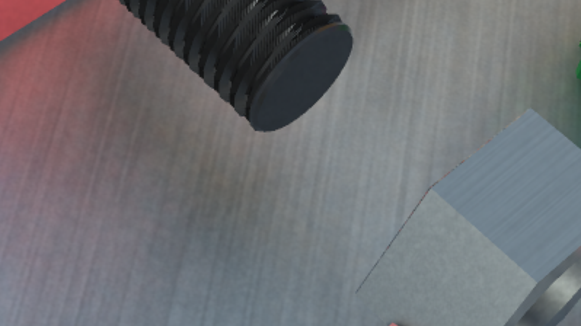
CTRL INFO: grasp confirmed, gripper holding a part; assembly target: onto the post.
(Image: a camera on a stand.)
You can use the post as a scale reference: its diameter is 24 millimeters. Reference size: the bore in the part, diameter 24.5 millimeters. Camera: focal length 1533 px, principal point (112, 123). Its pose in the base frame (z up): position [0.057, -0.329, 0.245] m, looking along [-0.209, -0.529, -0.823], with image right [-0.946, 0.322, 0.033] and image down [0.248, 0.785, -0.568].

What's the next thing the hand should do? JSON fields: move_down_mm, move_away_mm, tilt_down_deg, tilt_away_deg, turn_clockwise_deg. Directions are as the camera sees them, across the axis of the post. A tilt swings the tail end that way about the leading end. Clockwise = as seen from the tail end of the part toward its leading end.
{"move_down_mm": 0.0, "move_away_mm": 0.0, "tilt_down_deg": 0, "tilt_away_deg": 0, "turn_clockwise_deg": 0}

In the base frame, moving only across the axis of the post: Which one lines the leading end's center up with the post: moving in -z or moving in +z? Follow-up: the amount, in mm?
0.0 mm

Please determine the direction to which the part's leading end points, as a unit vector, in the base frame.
[0.37, -0.93, 0.00]

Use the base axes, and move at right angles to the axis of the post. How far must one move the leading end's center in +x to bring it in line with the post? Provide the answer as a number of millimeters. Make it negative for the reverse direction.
0.0

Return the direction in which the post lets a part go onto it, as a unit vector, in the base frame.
[0.36, -0.93, 0.00]
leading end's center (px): (451, 213)
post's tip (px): (305, 81)
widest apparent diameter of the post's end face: 131 px
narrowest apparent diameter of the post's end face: 46 px
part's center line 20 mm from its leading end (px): (549, 300)
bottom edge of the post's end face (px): (261, 129)
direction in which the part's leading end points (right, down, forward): [-0.65, -0.64, 0.41]
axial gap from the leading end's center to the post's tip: 33.0 mm
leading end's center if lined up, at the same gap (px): (451, 213)
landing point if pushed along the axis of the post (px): (305, 81)
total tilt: 1°
